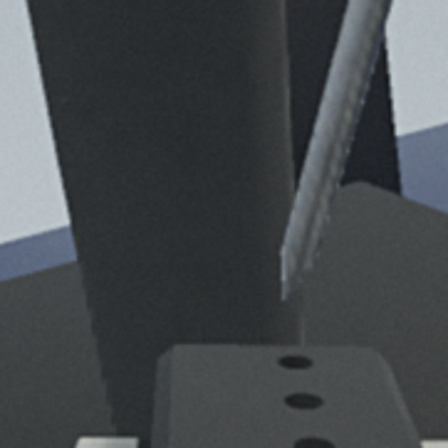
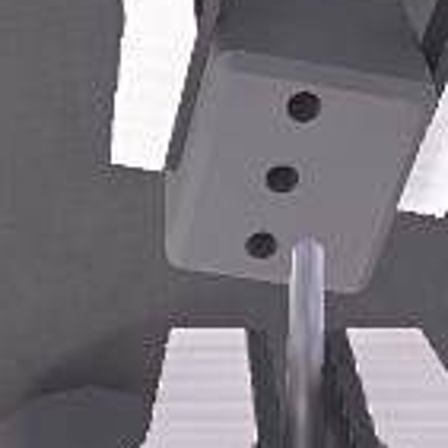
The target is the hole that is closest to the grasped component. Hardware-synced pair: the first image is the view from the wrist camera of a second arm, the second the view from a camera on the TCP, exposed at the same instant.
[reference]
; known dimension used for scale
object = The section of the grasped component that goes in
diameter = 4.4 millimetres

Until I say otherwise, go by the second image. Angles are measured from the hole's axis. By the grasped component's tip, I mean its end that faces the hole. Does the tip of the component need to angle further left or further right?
Further left

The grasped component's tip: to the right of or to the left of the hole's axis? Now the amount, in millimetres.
right, 3 mm

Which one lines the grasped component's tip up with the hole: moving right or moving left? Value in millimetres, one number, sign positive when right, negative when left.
-3

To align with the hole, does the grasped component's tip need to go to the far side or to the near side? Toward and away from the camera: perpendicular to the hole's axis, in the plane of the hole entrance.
near side

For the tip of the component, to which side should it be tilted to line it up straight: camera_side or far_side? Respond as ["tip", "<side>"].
["tip", "camera_side"]

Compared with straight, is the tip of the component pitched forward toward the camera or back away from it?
The tip is pitched back away from the camera.

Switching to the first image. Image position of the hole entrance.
(304, 401)

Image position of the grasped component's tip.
(286, 299)

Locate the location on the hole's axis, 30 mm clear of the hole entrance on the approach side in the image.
(319, 173)

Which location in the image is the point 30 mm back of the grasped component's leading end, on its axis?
(351, 69)

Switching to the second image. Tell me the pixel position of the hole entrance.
(281, 179)

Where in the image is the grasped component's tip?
(308, 238)

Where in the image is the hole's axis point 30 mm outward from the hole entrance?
(299, 300)

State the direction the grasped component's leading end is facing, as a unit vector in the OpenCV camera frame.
[0.10, -0.41, 0.91]

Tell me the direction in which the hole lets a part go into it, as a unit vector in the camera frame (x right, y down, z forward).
[-0.02, -0.64, 0.77]

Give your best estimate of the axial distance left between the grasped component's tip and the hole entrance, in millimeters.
14 mm

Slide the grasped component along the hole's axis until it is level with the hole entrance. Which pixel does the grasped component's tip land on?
(299, 186)

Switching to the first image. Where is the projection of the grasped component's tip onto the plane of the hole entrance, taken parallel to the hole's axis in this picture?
(280, 398)
